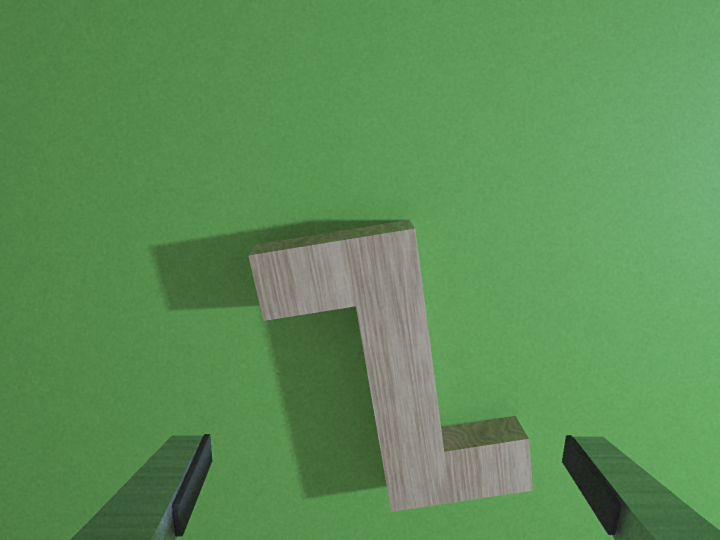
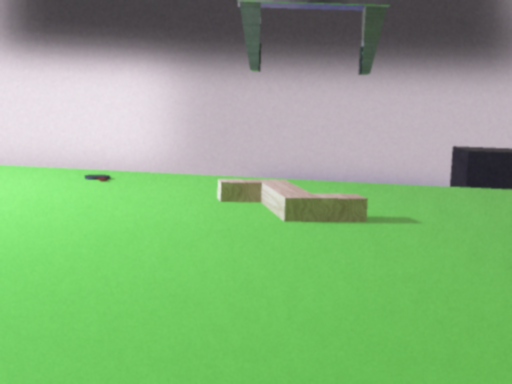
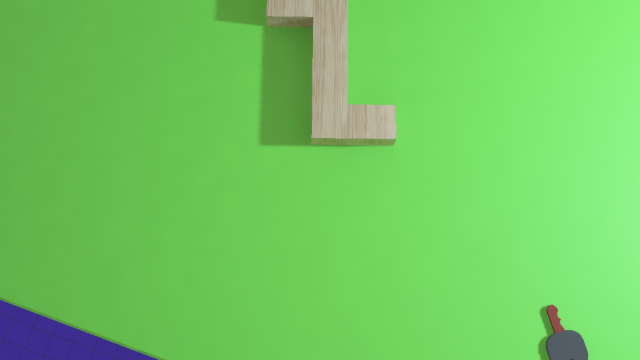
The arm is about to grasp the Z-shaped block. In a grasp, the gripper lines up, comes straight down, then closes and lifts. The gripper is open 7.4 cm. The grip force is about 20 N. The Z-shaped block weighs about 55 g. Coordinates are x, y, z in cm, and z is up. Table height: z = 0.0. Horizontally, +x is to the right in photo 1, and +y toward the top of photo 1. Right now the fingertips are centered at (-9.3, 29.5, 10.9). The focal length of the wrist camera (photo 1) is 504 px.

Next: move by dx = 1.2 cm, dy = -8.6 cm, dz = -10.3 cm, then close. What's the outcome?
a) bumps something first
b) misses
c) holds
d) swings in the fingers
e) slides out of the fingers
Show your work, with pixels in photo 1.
Open fingertips: (311, 470) and (473, 470)
Their height above the table: 0.6 cm
Way in: a finger hits the Z-shaped block at (480, 481).
Answer: a

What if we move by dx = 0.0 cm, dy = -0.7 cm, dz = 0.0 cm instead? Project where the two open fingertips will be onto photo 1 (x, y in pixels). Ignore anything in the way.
(214, 474) and (559, 474)

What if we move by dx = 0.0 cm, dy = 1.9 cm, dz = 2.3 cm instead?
(164, 431) and (635, 432)

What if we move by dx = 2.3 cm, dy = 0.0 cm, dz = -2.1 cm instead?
(325, 394) and (618, 395)

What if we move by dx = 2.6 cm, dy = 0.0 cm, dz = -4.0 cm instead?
(340, 358) and (595, 360)

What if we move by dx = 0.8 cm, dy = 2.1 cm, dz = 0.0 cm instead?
(245, 352) and (616, 355)

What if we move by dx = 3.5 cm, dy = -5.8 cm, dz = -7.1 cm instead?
(367, 461) and (560, 461)

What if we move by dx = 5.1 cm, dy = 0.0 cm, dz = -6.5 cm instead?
(416, 324) and (633, 326)
